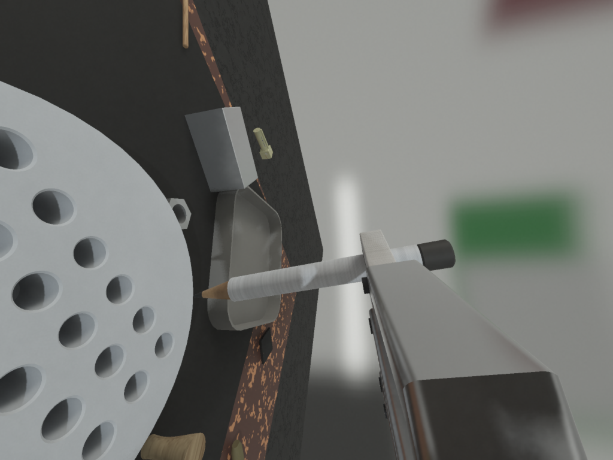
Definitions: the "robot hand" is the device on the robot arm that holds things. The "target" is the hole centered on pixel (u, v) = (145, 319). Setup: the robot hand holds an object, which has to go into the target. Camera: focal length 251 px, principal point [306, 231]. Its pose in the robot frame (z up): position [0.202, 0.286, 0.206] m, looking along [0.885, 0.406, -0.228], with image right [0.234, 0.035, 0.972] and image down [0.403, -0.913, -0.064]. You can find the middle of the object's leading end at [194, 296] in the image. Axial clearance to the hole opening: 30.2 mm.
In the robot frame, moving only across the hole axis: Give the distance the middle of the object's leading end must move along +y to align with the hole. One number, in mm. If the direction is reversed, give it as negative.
-13.9
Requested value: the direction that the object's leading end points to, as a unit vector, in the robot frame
[0.05, -0.13, -0.99]
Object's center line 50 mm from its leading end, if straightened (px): [273, 295]
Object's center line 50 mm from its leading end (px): [272, 283]
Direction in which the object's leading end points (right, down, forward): [-0.95, 0.20, 0.22]
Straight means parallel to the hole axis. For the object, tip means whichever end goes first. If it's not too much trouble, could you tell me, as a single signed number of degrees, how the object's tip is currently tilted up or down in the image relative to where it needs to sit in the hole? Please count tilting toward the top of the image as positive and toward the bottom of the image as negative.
-8°
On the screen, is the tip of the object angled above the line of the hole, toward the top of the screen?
No
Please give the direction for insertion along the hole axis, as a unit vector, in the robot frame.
[0.00, 0.00, -1.00]
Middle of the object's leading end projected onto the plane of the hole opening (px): [152, 296]
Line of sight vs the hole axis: 45 degrees
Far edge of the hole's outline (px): [155, 319]
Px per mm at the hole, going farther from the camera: 1.4
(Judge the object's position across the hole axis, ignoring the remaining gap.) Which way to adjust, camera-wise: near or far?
Near.
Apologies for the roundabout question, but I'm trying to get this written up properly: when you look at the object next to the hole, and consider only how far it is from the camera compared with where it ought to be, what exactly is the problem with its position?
It's too far from the camera
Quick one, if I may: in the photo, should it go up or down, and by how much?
Down, 13.8 mm
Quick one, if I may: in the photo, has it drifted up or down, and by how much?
Up, 13.8 mm
